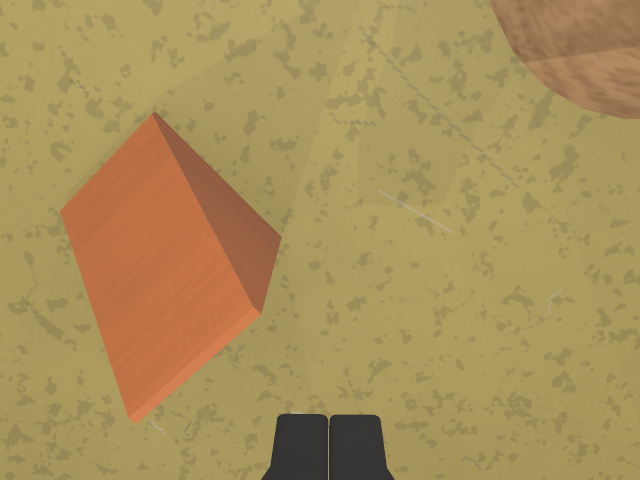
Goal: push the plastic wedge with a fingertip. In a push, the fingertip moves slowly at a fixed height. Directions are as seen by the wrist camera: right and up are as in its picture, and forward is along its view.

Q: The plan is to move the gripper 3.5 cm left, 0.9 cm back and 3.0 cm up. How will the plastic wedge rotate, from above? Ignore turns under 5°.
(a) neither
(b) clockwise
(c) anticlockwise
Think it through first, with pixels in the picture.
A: The push goes from (328, 449) to (148, 309).
In the picture, it goes mostly left.
The center of mass is at (176, 260). Projected to the push's height, it's at (143, 305).
The push's line passes through the center of mass.
Pushing left, through the center of mass, slides it with almost no turn.
Answer: a
